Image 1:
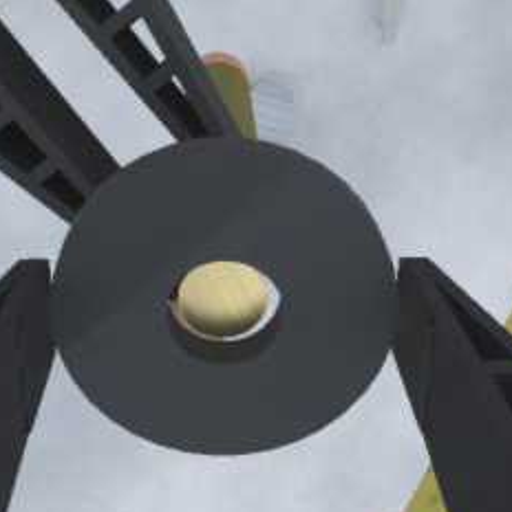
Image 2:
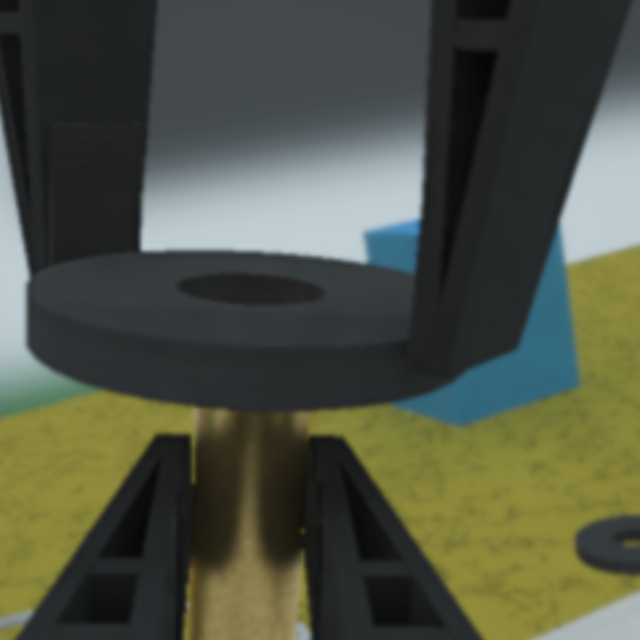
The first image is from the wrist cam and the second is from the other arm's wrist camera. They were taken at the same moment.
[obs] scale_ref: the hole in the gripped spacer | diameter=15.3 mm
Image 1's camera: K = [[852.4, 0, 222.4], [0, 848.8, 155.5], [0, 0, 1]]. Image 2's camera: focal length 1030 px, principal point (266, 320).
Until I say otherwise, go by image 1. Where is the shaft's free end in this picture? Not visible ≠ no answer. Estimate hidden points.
(223, 299)
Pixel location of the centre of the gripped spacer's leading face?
(224, 292)
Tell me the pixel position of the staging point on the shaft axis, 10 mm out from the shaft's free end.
(224, 338)
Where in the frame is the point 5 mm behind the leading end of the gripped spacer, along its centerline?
(224, 311)
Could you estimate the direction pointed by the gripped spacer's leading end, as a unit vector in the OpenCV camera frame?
[-0.01, -0.34, 0.94]
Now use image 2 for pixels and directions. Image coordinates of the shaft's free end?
(256, 342)
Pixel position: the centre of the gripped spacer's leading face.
(248, 341)
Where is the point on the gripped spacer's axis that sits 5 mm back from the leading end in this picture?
(250, 294)
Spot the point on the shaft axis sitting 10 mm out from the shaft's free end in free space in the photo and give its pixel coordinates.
(260, 247)
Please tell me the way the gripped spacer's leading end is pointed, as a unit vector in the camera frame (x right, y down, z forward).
[-0.05, 0.97, 0.24]
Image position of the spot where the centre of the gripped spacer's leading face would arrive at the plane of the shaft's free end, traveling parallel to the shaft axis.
(248, 343)
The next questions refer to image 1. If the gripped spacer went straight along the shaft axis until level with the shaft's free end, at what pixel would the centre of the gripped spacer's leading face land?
(224, 291)
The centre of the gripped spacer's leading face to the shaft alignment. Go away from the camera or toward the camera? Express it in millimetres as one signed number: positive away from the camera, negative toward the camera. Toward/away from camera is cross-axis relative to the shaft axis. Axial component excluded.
1.2
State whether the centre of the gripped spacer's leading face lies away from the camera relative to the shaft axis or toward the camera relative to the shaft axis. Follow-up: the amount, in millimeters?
toward, 1.2 mm
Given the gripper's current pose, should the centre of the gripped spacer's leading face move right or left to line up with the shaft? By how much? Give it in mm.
left, 0.2 mm
